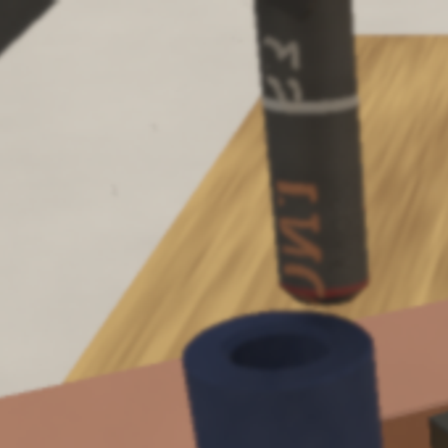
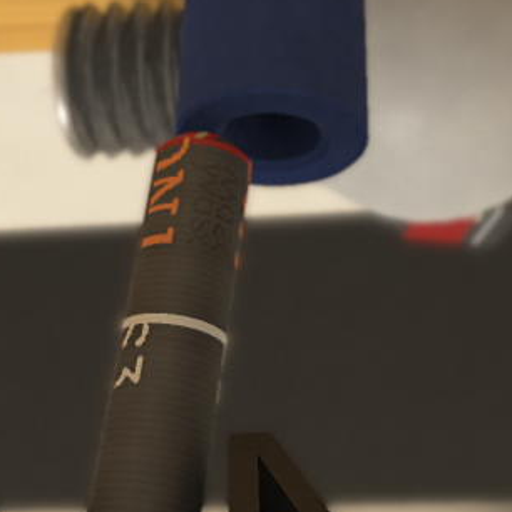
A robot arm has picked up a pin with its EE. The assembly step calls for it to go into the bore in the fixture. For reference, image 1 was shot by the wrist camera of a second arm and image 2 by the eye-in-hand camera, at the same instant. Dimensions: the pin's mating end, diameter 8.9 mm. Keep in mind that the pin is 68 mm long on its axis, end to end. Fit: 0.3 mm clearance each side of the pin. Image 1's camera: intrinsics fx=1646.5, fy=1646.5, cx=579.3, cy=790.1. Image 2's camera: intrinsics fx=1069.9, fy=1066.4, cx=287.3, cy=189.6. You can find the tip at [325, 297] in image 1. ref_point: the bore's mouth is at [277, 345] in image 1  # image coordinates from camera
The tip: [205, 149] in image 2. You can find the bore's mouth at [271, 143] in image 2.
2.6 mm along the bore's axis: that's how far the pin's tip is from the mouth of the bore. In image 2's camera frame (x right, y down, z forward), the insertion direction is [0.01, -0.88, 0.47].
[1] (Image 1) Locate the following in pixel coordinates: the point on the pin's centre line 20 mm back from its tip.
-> [308, 79]
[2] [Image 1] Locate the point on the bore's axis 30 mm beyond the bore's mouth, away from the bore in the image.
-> [235, 12]
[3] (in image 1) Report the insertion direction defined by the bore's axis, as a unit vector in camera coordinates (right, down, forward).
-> [0.01, 0.78, 0.63]
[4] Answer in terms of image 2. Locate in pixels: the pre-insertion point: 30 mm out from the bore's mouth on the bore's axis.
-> [265, 456]
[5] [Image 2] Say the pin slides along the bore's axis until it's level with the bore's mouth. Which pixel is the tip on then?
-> [207, 125]
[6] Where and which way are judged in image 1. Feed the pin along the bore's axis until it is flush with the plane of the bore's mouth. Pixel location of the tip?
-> [328, 323]
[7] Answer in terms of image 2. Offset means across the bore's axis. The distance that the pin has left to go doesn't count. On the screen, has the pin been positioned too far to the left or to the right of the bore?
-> It has been positioned too far to the left.
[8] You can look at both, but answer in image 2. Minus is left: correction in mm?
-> 6 mm
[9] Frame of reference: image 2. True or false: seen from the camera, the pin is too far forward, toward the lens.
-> True
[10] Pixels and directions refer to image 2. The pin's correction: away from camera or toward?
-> Away from the camera.
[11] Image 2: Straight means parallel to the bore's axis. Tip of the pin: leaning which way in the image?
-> Right
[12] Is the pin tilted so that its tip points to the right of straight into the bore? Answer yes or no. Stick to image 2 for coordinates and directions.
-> yes
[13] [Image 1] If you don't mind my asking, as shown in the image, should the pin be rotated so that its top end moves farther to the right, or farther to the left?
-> Its top end should move 2° farther to the left.
